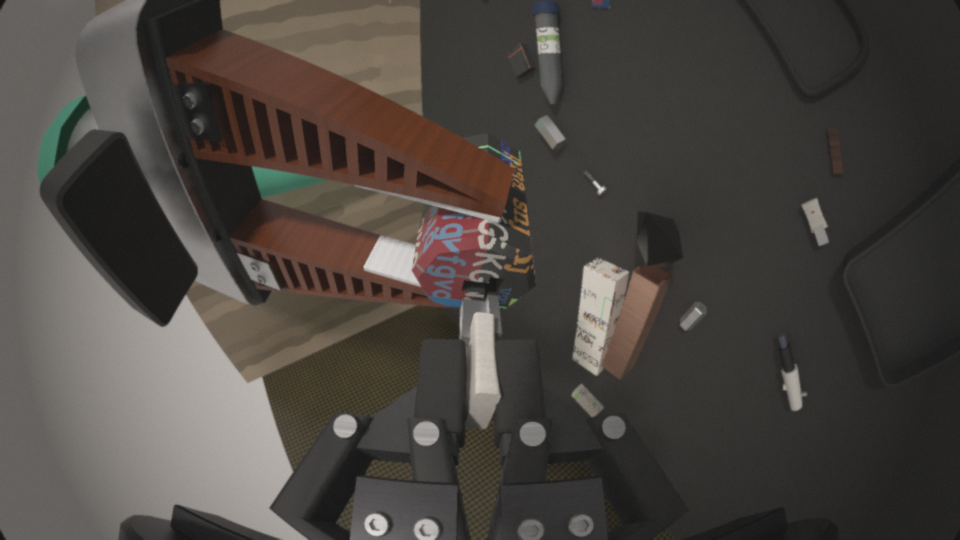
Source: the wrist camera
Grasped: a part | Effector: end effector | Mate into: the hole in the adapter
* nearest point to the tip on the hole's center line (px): (481, 297)
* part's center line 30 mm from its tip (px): (481, 405)
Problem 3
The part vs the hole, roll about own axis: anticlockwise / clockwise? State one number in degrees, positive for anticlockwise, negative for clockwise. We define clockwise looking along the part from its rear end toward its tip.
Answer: -1.0
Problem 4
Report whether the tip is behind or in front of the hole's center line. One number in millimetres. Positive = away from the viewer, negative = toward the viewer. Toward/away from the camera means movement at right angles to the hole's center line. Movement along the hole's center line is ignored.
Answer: 3.9
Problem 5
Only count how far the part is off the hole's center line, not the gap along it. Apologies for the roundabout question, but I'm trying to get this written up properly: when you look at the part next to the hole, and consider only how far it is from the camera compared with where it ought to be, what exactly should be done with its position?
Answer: Move it closer to the camera
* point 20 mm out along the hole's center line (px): (480, 361)
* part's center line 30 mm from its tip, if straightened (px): (474, 420)
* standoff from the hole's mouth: 2.9 mm
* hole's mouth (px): (481, 287)
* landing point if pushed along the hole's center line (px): (478, 296)
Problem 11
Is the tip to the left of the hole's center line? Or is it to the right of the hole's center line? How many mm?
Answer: left, 0.8 mm
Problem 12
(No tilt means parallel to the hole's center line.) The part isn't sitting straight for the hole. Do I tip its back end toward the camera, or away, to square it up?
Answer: Away
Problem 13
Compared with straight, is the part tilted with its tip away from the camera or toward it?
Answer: It's tilted with its tip away from the camera.
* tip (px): (478, 305)
